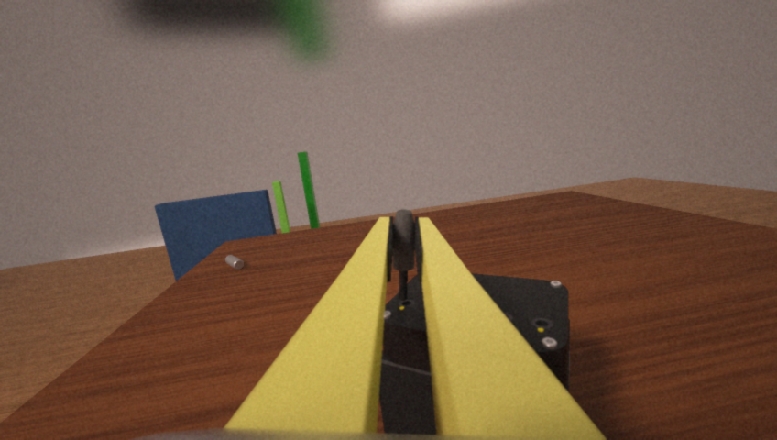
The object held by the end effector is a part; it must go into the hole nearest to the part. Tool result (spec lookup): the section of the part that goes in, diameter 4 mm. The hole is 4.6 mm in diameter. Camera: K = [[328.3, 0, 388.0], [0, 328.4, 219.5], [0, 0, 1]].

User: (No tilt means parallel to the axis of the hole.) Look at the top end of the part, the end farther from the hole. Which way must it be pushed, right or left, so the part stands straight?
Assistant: Left

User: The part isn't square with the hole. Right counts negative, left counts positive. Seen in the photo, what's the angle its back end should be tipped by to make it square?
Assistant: 6°

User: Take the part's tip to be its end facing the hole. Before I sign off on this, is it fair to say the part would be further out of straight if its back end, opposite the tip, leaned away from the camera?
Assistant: No

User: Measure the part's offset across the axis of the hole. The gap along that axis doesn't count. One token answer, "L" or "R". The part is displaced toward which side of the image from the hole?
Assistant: L

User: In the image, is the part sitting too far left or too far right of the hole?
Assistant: Left
